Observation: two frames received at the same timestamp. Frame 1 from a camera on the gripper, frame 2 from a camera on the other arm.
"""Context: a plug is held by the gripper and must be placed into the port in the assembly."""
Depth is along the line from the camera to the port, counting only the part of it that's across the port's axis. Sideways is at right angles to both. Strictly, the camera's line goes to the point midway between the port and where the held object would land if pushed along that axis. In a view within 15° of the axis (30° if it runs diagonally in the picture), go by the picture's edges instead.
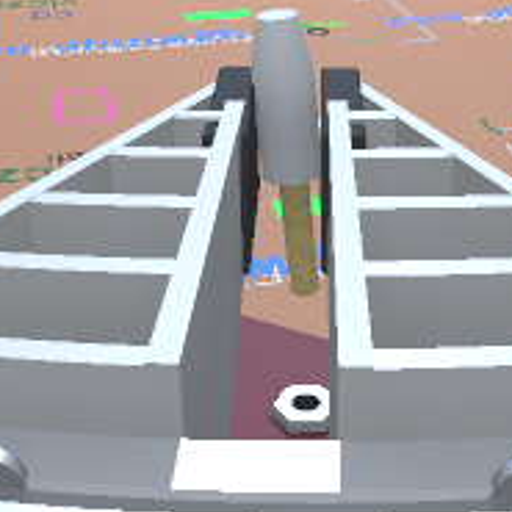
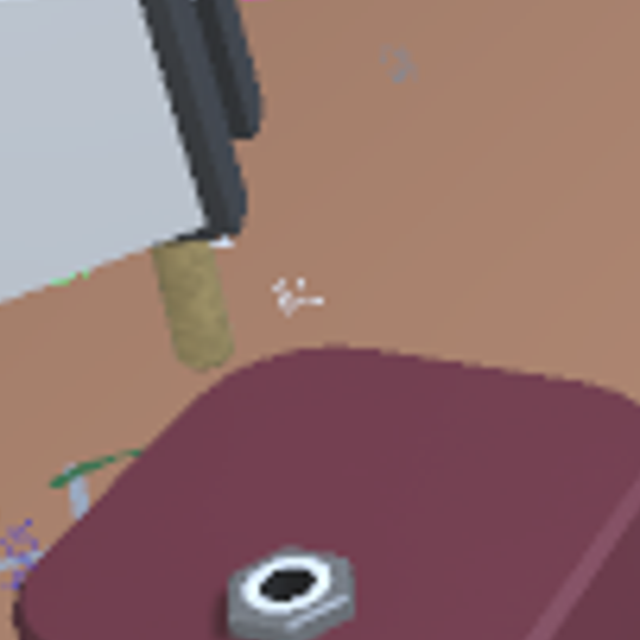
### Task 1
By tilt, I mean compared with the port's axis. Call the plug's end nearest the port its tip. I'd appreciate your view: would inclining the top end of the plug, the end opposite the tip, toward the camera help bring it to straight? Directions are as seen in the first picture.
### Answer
Yes
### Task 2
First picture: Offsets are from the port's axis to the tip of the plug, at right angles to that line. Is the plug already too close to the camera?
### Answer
Yes
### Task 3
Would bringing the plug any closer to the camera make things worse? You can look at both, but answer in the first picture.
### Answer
Yes
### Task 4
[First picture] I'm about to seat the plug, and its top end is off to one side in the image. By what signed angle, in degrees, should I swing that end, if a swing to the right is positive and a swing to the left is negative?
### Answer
5.1°
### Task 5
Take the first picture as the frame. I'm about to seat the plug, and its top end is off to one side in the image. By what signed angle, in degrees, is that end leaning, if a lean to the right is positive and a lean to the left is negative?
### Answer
-5.1°
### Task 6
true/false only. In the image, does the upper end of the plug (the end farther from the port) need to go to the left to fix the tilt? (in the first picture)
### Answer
false
